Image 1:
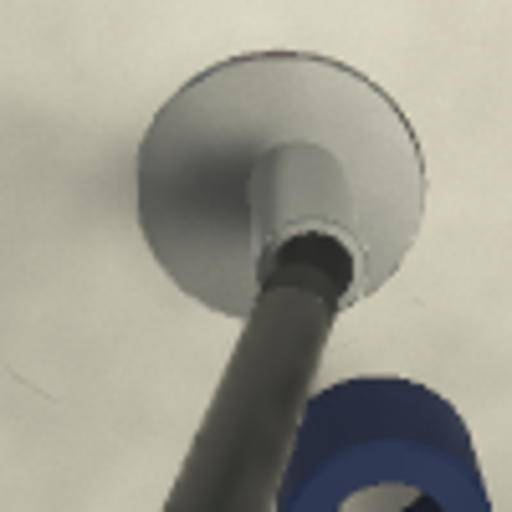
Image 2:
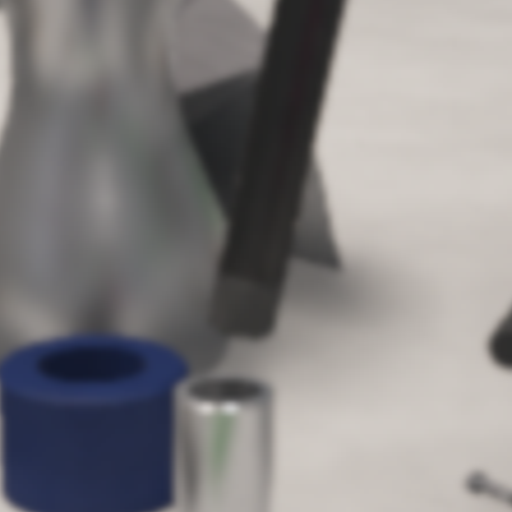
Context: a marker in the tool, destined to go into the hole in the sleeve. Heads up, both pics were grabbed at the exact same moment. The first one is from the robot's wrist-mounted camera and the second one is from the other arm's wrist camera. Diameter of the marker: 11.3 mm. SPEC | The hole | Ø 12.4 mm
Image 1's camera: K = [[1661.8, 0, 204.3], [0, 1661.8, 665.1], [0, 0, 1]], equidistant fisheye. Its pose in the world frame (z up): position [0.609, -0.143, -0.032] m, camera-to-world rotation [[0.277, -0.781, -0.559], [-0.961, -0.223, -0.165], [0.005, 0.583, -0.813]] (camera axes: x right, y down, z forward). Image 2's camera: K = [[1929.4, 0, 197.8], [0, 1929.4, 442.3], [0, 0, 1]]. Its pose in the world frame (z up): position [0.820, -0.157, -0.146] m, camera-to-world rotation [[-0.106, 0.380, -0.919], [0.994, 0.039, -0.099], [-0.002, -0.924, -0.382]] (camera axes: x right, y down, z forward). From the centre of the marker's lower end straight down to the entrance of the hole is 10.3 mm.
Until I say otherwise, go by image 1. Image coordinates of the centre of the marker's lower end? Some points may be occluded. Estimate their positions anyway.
[299, 297]

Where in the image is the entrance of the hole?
[312, 270]

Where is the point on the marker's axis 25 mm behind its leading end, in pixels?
[271, 372]

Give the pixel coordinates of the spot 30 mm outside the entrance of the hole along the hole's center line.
[326, 356]

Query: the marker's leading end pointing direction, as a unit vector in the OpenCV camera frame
[0.20, -0.57, 0.79]

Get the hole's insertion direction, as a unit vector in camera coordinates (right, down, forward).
[0.00, -0.58, 0.81]

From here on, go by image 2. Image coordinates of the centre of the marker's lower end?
[239, 330]

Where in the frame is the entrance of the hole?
[225, 390]

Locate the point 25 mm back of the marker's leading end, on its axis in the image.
[271, 181]

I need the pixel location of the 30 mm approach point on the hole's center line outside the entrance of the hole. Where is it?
[225, 212]

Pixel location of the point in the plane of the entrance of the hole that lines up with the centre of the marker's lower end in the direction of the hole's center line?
[239, 389]

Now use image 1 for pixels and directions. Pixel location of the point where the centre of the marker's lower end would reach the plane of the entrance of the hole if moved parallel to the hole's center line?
[296, 270]

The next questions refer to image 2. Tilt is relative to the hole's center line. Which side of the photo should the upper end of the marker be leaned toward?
The left.

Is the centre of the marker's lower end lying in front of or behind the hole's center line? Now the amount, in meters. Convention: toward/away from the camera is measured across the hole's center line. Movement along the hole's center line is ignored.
Behind, 0.0004 m
